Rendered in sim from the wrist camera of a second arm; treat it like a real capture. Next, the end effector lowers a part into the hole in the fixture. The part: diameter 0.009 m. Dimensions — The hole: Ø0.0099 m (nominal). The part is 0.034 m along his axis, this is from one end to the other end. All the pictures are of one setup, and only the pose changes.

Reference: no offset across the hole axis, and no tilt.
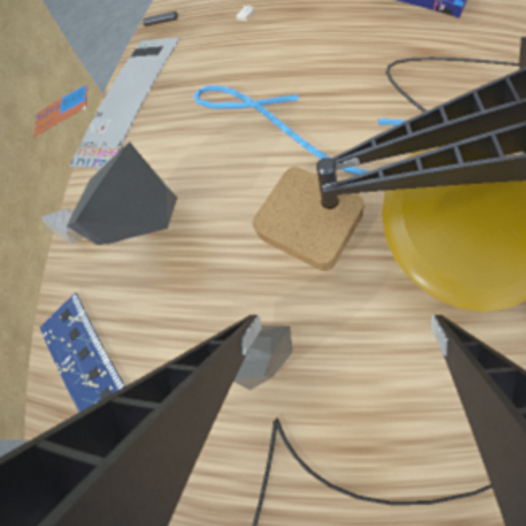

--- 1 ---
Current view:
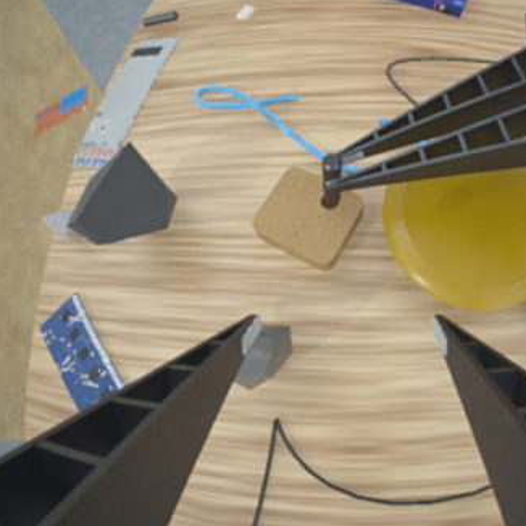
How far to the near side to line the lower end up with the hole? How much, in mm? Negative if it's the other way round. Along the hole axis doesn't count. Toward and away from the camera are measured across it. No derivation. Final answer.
-1.0
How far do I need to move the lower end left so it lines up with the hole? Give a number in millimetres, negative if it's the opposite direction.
1.4
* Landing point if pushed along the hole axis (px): (332, 202)
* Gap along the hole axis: 5.1 mm

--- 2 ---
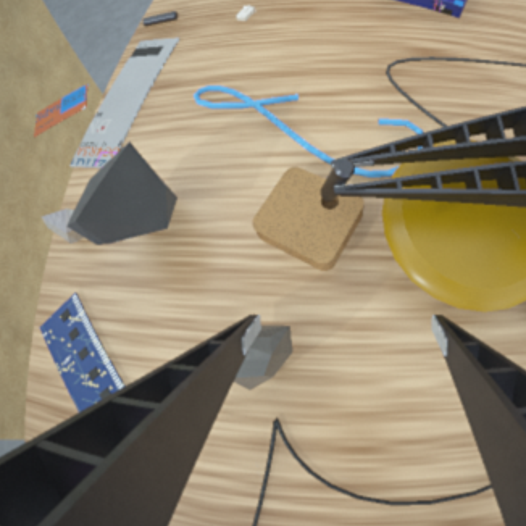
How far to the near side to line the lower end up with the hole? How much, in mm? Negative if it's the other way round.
-1.3
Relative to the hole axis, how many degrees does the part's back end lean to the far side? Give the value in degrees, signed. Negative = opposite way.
-11
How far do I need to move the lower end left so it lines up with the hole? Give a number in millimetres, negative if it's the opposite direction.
-0.4
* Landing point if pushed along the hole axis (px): (329, 203)
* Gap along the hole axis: 10.9 mm

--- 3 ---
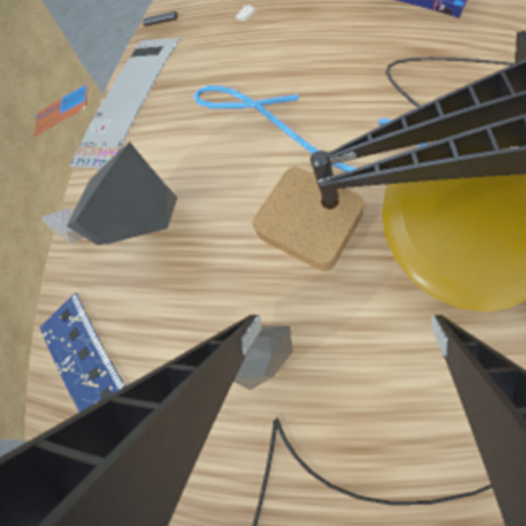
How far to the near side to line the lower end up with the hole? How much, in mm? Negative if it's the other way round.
1.4
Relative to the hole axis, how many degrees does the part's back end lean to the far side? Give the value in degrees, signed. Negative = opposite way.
5
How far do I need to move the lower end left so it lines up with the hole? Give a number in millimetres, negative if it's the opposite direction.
0.5
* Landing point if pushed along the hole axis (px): (330, 198)
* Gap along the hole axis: 1.7 mm

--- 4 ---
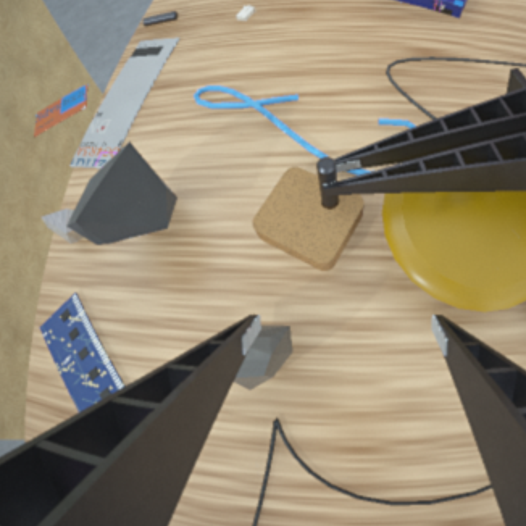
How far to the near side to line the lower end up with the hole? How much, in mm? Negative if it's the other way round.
-0.2
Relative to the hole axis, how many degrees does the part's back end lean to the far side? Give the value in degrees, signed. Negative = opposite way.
0
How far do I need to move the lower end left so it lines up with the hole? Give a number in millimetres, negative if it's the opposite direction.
0.1
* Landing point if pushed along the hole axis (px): (330, 201)
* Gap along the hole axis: 1.9 mm

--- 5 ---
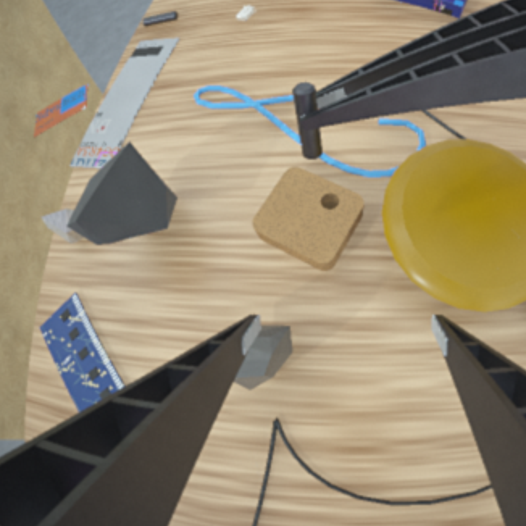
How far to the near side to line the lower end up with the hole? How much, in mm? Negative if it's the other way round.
1.4
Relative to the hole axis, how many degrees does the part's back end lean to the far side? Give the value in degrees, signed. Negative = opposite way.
16
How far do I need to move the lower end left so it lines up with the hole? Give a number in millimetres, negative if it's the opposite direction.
-5.1
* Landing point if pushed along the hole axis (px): (320, 200)
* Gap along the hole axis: 41.4 mm
